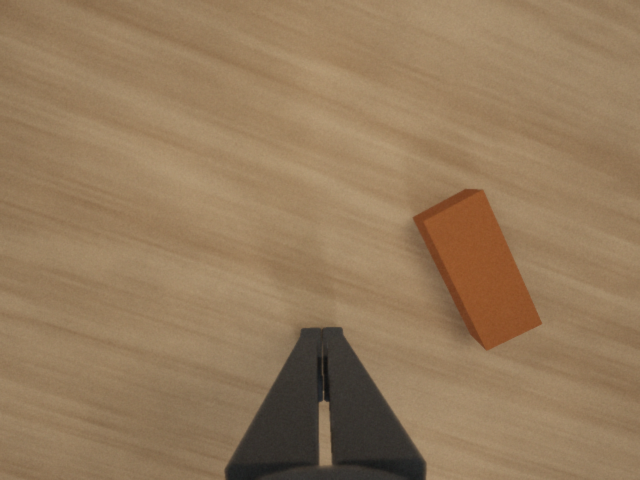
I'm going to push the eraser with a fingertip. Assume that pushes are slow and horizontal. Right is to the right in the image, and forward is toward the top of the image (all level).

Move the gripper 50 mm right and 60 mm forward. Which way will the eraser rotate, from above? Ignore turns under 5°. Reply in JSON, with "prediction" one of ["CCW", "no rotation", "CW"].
{"prediction": "CW"}
